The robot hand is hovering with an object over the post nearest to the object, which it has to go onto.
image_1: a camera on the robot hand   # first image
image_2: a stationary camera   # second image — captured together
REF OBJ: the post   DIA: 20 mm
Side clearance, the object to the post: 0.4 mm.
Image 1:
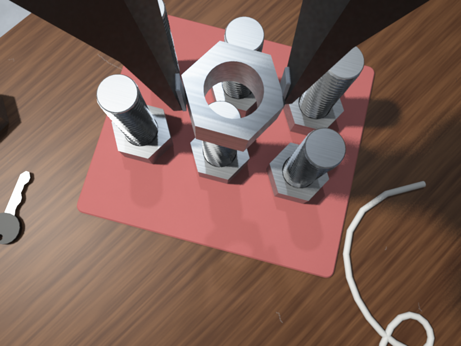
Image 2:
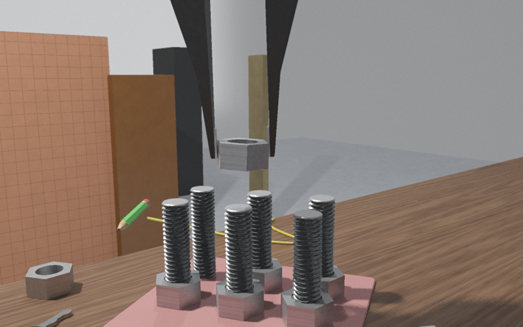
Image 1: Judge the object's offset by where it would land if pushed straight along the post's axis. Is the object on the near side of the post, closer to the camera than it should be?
Yes
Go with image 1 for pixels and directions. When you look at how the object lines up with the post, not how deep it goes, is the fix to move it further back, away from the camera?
Yes
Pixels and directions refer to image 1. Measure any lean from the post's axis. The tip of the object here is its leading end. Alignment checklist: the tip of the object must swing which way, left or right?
right
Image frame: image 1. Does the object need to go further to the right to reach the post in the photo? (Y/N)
N
